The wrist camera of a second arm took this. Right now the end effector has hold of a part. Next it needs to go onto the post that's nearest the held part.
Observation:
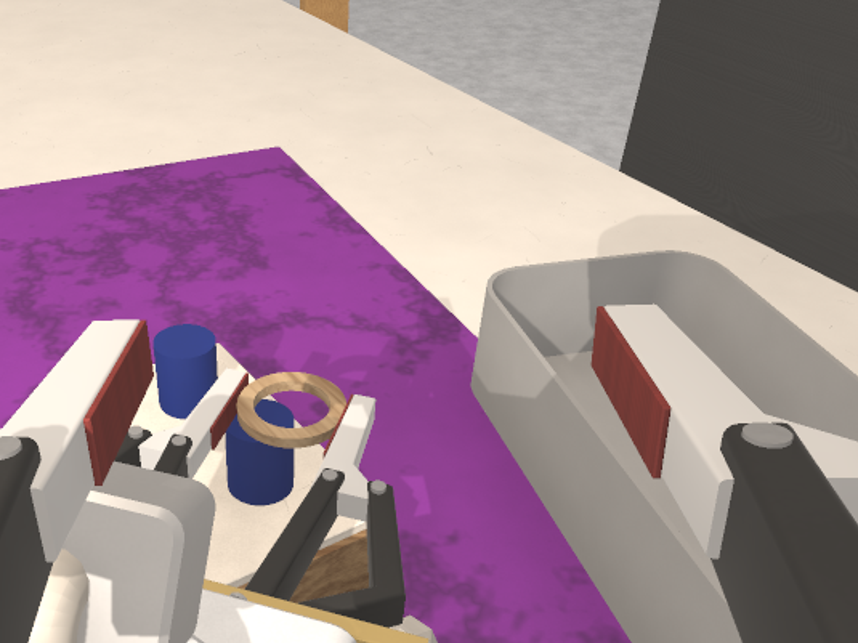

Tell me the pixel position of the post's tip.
(259, 420)

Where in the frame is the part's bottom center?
(291, 413)

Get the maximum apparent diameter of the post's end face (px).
70 px

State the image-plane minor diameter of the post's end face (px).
43 px

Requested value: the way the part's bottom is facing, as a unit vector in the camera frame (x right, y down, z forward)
[0.00, 0.78, 0.62]

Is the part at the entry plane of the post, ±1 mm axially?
No

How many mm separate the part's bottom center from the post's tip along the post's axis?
6.8 mm

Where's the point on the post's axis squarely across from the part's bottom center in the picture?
(259, 404)

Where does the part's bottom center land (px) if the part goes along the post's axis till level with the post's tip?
(291, 429)

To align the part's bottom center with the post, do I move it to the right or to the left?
Left

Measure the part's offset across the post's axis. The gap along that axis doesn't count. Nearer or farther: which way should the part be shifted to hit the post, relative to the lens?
Farther

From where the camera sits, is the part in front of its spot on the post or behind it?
in front
